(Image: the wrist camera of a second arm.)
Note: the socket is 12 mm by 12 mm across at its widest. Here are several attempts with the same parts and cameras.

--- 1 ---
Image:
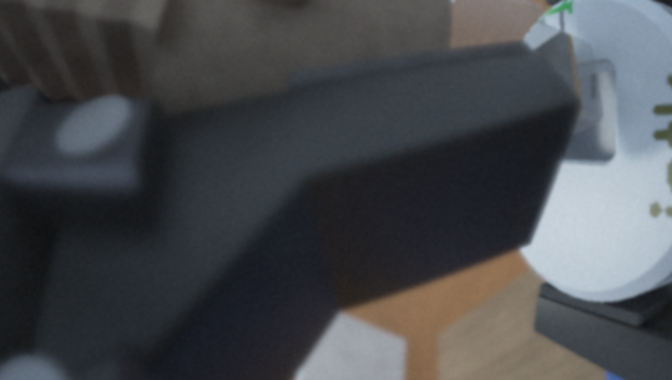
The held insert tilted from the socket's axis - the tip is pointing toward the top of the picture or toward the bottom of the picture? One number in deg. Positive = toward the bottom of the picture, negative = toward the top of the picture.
9
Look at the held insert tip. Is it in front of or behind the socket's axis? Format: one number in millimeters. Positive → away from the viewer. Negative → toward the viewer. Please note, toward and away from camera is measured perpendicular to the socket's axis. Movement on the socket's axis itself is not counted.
0.3
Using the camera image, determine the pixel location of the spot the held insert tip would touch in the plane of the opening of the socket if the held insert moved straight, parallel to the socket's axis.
(577, 97)
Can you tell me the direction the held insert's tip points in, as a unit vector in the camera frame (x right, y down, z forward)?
[0.91, 0.18, 0.38]
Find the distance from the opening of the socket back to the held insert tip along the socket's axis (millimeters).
1.8

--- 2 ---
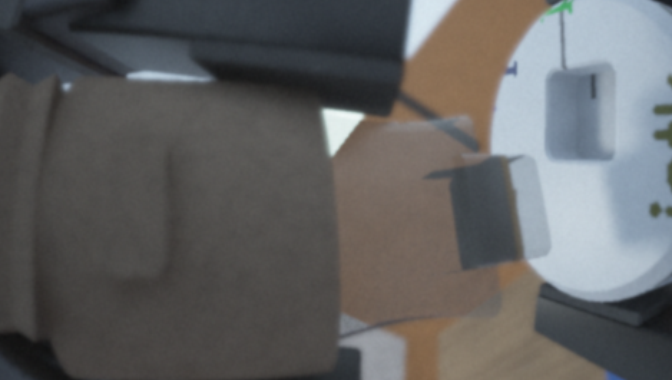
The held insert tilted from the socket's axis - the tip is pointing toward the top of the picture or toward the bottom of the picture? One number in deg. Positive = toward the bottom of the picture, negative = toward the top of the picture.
0
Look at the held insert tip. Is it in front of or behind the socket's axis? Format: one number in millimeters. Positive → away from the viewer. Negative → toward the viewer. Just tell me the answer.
-0.6
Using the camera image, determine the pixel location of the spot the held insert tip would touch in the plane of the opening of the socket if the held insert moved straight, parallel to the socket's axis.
(581, 206)
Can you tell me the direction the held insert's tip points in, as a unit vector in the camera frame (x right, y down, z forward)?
[0.92, 0.03, 0.38]
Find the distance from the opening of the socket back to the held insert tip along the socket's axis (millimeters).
10.8

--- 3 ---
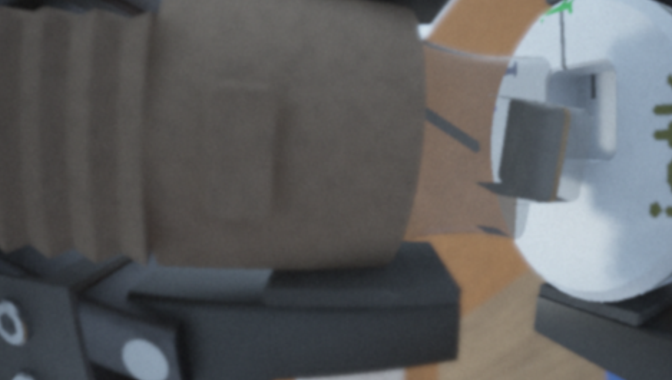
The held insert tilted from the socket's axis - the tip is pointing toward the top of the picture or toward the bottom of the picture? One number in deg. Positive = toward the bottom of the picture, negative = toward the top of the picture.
2
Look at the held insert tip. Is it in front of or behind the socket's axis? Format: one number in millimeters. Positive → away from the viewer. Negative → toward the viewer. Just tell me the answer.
0.2
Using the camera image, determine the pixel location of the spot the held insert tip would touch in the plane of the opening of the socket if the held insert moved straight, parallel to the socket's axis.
(575, 149)
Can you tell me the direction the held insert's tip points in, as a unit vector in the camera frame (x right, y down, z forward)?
[0.93, 0.06, 0.35]
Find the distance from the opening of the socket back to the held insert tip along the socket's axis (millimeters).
3.1
